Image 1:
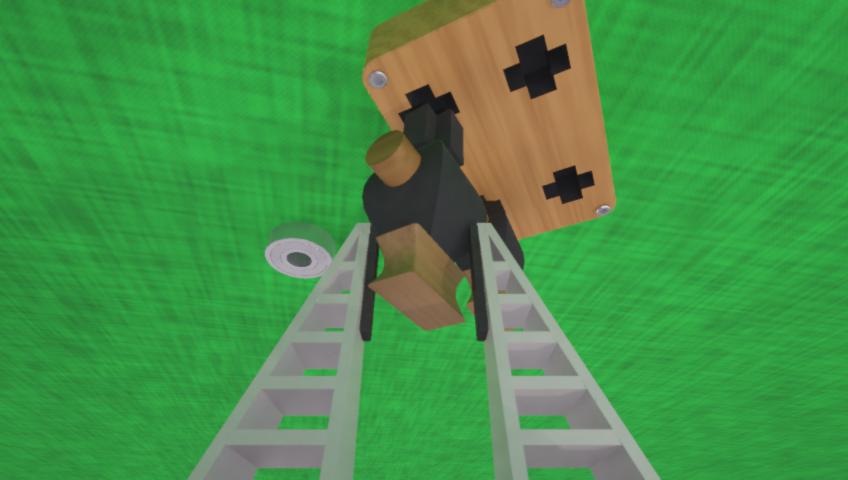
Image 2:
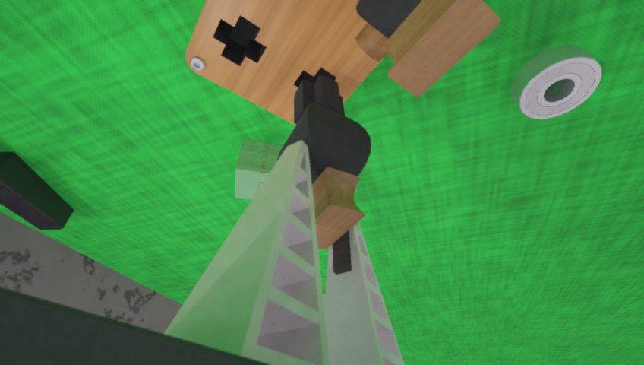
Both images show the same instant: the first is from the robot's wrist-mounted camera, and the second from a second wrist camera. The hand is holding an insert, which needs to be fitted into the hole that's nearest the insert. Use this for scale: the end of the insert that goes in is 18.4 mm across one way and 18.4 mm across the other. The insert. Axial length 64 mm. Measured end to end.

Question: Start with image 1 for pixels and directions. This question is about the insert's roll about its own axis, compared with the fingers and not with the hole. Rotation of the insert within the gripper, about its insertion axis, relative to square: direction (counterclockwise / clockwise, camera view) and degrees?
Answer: counterclockwise, 32°

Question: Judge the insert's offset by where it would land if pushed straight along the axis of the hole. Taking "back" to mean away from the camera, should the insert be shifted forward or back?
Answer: forward

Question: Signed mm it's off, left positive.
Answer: -0.9 mm

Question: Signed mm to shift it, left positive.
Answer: 0.9 mm

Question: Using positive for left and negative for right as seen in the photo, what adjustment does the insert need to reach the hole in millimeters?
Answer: +0.9 mm

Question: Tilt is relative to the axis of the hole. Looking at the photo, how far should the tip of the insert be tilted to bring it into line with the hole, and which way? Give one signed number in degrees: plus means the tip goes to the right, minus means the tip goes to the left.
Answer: -3°

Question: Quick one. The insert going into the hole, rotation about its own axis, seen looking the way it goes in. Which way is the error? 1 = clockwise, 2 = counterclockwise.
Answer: 2

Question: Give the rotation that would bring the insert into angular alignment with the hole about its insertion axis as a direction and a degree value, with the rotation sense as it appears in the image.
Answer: clockwise 7 deg
